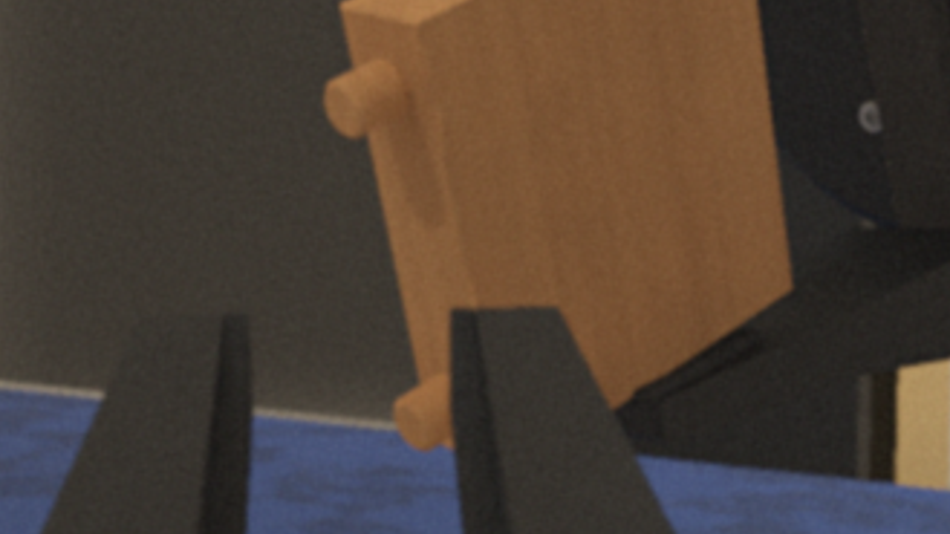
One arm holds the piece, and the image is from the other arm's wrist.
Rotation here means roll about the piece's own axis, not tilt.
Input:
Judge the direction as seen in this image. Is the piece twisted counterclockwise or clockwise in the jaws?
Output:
clockwise
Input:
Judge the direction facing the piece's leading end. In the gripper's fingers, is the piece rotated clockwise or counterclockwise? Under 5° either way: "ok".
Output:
clockwise
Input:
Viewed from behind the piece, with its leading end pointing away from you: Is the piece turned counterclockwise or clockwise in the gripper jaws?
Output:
counterclockwise
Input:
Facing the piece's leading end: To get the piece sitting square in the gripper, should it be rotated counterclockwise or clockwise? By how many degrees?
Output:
11° counterclockwise
